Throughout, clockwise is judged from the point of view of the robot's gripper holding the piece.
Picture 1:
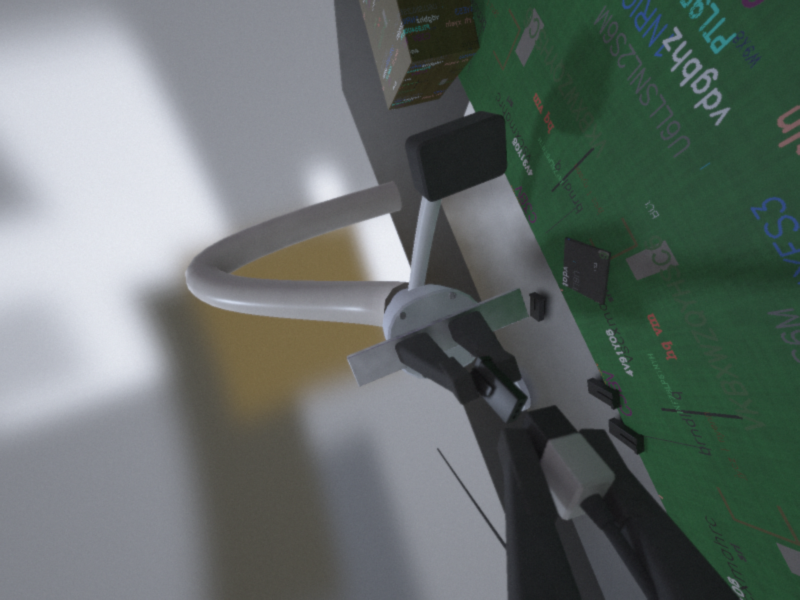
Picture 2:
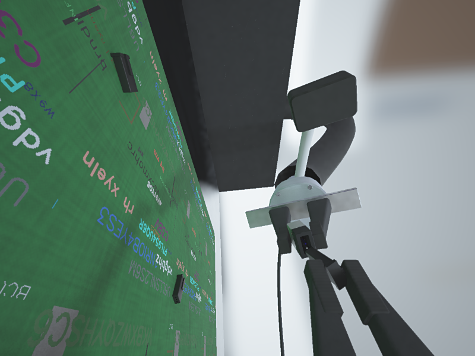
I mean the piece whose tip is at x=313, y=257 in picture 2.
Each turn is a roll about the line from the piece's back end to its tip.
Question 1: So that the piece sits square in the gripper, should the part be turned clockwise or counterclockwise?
Clockwise
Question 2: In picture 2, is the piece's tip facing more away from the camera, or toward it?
Away
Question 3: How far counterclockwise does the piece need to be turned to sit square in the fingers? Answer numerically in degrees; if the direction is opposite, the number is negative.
-30
